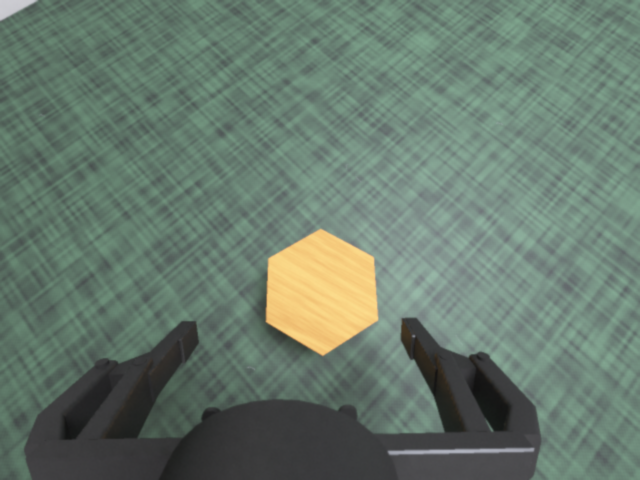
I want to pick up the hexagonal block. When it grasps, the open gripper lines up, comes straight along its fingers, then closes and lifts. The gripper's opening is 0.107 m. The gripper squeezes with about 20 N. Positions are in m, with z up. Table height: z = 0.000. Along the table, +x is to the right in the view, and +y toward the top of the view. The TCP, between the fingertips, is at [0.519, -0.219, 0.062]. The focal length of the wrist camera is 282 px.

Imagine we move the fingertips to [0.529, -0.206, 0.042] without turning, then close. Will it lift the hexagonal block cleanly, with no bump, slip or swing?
No.
